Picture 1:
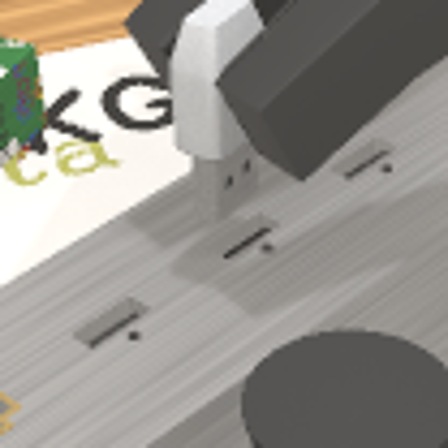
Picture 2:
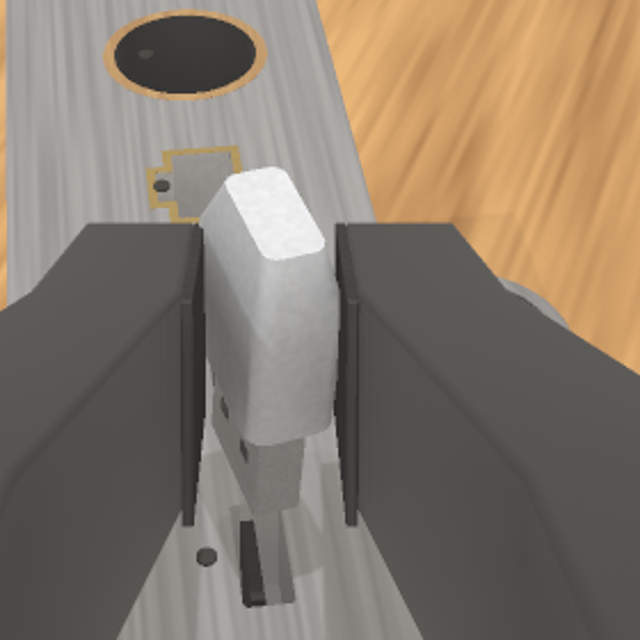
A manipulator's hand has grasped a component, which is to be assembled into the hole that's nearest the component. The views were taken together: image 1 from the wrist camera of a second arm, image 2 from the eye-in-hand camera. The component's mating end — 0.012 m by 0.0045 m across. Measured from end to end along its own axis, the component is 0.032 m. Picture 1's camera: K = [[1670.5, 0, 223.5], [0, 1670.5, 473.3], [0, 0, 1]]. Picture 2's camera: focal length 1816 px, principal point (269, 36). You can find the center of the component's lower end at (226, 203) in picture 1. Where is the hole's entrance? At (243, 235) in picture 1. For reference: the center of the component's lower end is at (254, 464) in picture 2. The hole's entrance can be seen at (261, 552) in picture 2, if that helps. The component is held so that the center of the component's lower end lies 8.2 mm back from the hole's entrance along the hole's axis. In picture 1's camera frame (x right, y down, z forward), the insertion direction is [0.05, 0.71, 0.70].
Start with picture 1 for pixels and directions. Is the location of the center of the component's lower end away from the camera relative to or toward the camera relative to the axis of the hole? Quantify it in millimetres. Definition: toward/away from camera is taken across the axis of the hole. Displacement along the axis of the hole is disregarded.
toward, 2.6 mm
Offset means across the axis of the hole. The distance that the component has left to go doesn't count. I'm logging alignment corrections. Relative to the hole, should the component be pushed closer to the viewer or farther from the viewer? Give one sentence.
It should be pushed farther from the viewer.
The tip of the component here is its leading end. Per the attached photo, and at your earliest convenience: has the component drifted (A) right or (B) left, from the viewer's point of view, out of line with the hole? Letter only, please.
B
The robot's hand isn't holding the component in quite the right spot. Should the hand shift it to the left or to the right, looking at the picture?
It should shift it to the right.
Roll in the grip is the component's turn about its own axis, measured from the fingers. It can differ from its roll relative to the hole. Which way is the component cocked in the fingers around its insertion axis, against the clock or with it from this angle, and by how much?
Against the clock, 20.6°
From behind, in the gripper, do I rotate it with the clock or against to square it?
with
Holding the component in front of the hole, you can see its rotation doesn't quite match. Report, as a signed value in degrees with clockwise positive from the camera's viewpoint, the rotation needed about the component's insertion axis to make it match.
+13.6 degrees
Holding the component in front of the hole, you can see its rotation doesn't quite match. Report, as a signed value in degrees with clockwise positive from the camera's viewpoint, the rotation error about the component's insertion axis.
-13.6 degrees
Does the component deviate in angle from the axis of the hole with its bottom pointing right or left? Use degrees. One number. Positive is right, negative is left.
-0.6
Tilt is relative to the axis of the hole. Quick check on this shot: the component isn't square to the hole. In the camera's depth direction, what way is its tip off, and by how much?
Toward the camera, 4.6°
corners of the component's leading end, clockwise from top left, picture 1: (193, 218), (234, 182), (259, 189), (218, 225)
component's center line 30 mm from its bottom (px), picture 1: (218, 21)
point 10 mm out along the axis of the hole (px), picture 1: (240, 183)
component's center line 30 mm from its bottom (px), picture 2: (273, 228)
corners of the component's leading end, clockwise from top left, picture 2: (210, 423), (254, 412), (299, 507), (253, 519)
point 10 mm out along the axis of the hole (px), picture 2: (261, 478)
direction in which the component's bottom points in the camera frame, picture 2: [-0.06, 0.80, 0.59]
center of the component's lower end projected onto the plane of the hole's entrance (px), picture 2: (254, 524)
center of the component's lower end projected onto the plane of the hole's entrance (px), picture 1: (229, 246)
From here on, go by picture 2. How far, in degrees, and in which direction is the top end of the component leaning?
3.3° to the right
